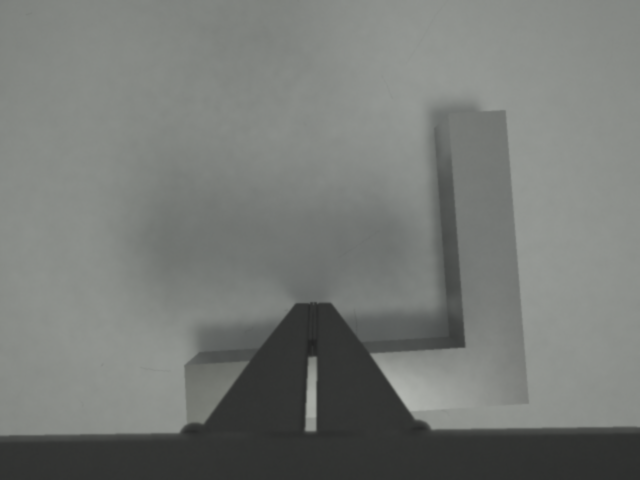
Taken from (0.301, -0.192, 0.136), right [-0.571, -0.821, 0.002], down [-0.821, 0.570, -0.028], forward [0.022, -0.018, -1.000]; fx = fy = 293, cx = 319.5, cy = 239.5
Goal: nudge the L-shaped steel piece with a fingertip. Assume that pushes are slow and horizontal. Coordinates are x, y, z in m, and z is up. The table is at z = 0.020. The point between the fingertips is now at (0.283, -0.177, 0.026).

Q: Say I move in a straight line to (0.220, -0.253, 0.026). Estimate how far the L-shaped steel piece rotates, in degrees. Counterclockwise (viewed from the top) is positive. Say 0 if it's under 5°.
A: 0

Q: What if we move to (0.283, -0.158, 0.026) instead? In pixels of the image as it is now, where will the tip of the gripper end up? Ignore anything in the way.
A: (271, 338)

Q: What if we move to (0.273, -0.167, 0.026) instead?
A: (308, 345)

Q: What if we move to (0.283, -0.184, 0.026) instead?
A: (329, 297)

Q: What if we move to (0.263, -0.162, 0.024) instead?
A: (311, 375)
